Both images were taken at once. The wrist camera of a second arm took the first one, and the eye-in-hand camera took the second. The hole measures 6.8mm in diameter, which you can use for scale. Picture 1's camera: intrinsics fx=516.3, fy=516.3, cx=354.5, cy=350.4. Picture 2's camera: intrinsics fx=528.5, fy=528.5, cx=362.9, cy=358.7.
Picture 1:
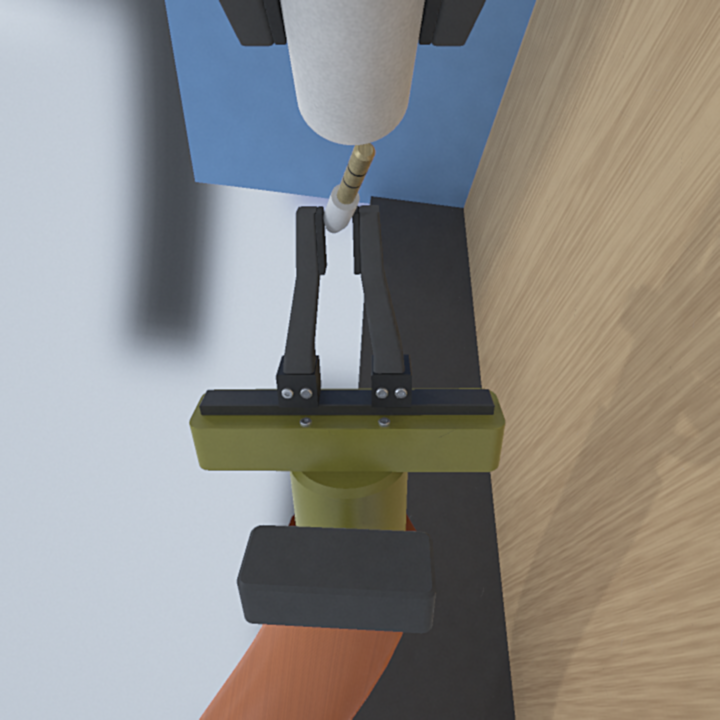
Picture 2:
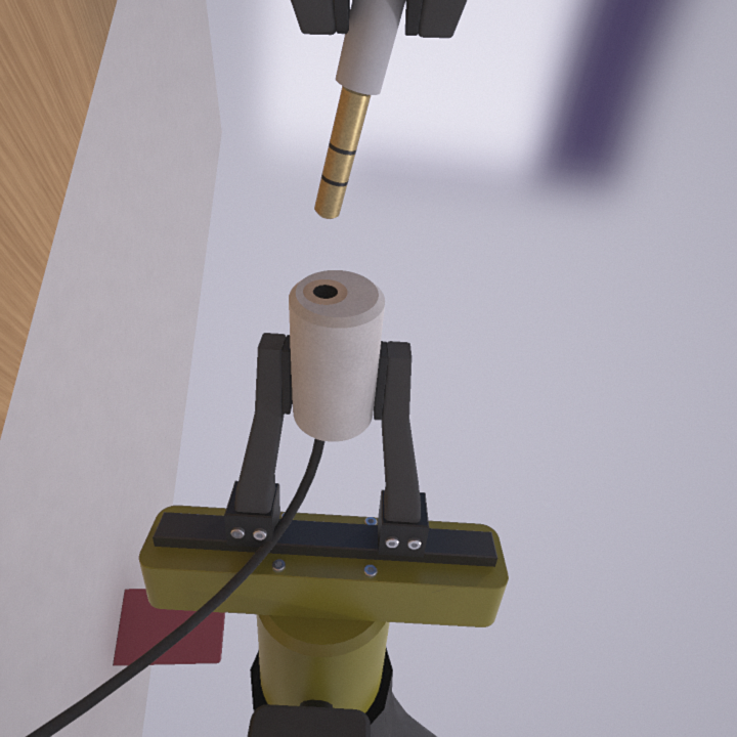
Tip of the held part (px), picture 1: [365, 149]
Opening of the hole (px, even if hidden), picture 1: [366, 99]
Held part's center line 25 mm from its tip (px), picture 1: [348, 190]
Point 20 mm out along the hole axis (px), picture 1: [364, 146]
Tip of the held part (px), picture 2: [326, 214]
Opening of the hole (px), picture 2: [325, 291]
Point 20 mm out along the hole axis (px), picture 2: [326, 224]
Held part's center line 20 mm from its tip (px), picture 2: [346, 133]
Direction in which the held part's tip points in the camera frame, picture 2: [-0.27, 0.72, 0.64]
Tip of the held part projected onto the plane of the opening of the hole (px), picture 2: [324, 290]
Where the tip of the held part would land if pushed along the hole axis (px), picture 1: [367, 97]
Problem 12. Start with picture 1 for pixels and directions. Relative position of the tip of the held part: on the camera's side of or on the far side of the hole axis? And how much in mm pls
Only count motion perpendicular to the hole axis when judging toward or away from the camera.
1 mm to the far side
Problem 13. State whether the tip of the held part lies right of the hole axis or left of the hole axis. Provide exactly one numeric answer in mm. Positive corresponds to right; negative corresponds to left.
0
